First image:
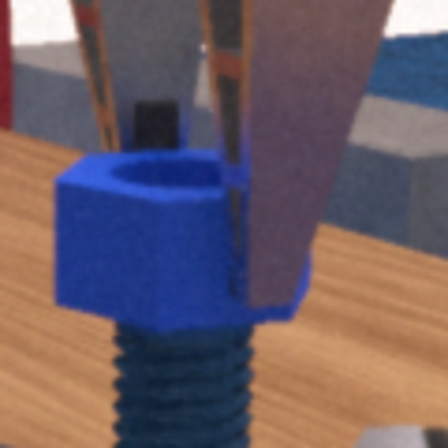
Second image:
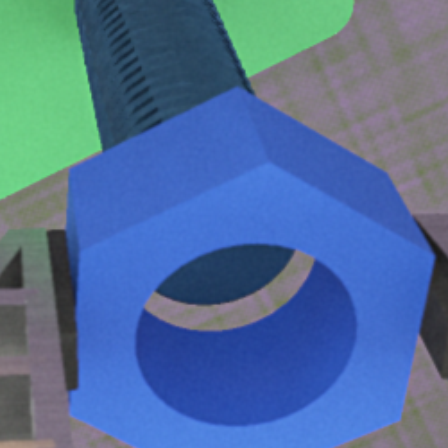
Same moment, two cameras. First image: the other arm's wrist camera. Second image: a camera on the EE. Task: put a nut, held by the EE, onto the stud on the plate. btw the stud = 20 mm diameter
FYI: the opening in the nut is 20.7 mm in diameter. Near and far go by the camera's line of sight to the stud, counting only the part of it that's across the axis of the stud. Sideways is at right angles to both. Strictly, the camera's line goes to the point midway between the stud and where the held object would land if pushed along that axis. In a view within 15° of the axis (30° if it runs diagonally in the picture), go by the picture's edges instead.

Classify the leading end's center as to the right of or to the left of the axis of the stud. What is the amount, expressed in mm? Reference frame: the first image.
0 mm
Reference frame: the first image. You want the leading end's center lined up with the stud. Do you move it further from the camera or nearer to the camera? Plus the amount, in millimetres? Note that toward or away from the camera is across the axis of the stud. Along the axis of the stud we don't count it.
0 mm
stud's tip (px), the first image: (184, 321)
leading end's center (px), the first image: (184, 297)
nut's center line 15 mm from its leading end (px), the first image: (187, 188)
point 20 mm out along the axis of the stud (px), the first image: (187, 176)
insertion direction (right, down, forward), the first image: [-0.01, 0.94, 0.34]
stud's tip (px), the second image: (212, 232)
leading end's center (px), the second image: (217, 248)
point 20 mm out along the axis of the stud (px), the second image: (245, 336)
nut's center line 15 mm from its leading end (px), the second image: (241, 327)
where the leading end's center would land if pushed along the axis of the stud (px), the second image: (212, 232)
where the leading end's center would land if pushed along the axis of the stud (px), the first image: (184, 321)
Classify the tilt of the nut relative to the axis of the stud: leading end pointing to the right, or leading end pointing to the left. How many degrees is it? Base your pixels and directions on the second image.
0 degrees
